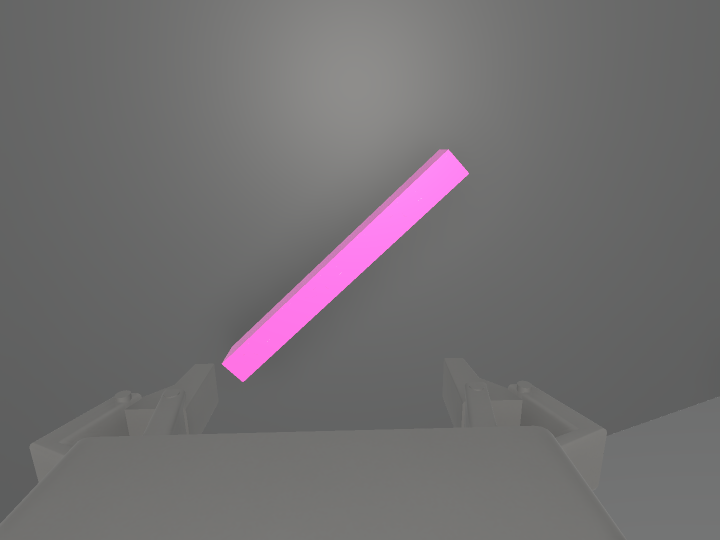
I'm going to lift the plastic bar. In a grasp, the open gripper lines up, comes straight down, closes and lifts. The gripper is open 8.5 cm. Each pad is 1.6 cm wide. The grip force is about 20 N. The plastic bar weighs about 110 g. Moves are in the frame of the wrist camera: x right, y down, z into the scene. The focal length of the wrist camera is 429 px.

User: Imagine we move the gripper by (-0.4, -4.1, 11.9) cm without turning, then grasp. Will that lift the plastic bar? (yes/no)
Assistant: no

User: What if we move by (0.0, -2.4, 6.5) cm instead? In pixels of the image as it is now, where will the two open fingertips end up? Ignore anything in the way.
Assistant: (257, 304) and (419, 301)

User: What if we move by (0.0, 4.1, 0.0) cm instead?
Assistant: (216, 491) and (443, 485)

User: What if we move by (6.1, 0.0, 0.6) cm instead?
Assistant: (377, 379) and (594, 373)

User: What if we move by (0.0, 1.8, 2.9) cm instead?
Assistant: (238, 406) and (430, 402)
